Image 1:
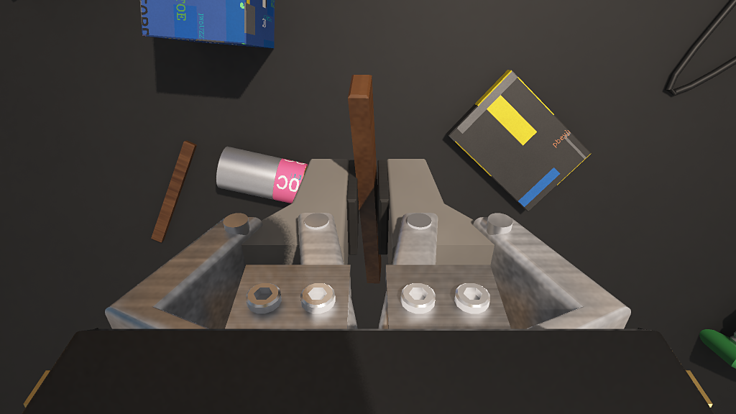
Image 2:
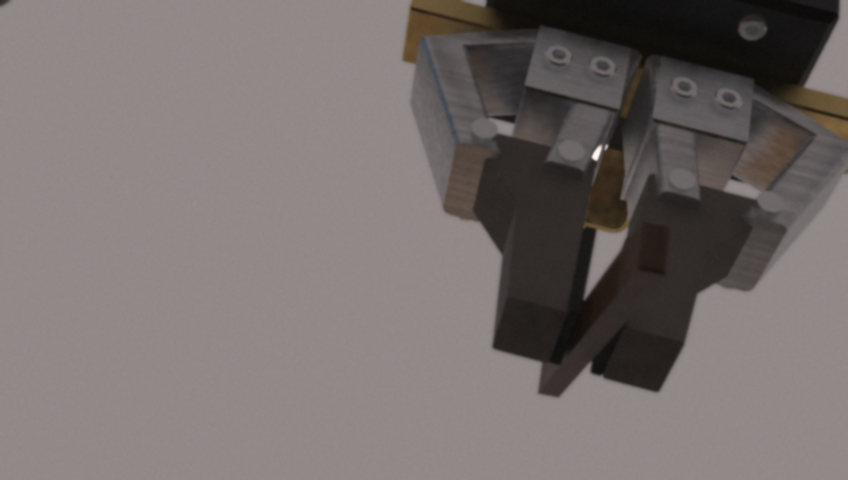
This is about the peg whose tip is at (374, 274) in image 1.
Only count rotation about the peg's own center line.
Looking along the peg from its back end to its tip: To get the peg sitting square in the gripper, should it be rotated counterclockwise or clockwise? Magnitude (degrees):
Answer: Counterclockwise, 5 deg

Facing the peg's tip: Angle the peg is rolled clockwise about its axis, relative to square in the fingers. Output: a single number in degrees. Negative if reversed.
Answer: -5

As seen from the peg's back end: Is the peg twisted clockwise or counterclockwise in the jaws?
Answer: Clockwise
